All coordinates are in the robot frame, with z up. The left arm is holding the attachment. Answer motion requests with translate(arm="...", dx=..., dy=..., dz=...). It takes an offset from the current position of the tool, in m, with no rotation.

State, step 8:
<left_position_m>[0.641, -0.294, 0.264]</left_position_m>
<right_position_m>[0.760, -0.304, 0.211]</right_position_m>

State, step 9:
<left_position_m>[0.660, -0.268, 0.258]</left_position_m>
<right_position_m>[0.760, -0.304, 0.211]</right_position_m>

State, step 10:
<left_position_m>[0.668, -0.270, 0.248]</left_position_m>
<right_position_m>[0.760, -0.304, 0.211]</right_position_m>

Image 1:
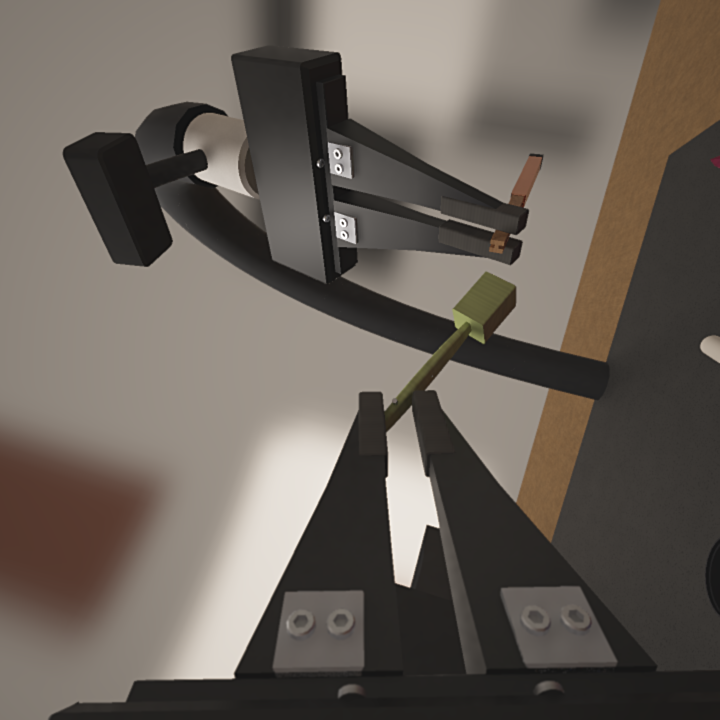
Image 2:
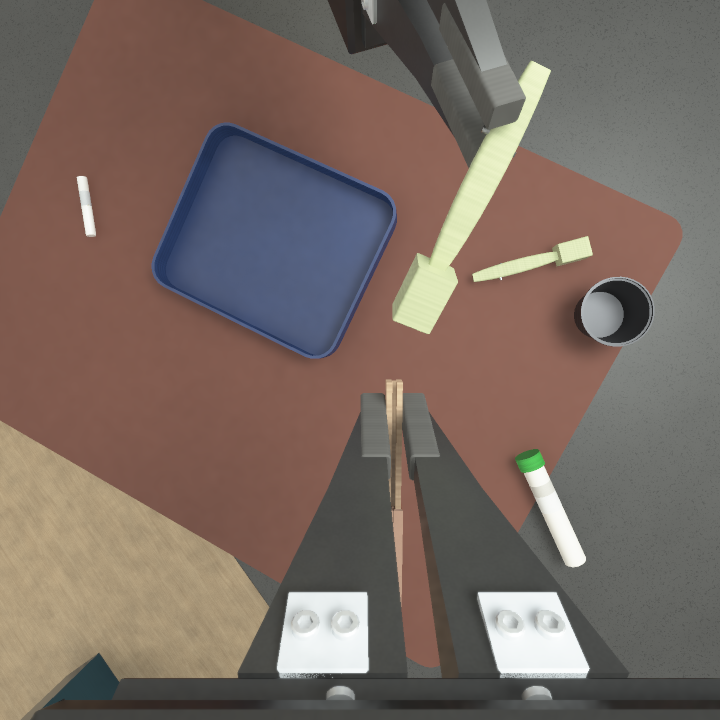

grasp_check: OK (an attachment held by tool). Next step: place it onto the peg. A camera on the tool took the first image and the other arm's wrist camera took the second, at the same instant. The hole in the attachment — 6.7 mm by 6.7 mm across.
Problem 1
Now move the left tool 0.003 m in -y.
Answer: translate(arm="left", dx=0.000, dy=-0.003, dz=0.000)
